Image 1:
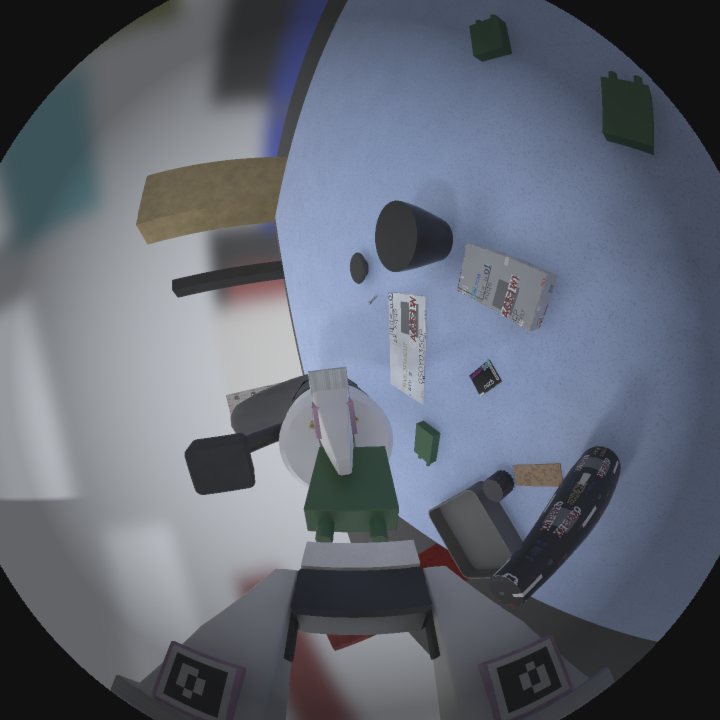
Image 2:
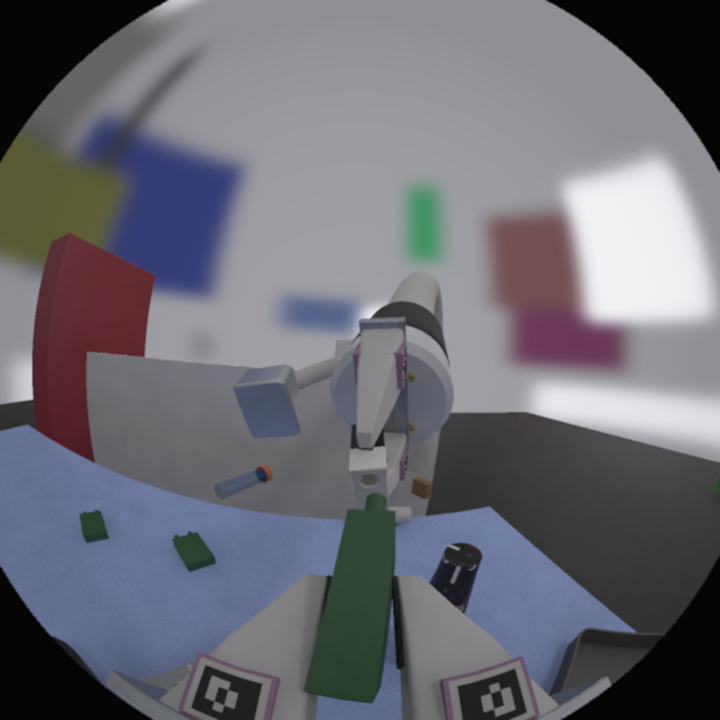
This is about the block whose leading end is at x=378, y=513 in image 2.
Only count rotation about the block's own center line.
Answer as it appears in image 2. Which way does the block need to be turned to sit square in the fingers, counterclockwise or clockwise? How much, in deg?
Clockwise, 6°
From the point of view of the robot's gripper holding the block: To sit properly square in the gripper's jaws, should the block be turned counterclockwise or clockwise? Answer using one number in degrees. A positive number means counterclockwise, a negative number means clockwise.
-6
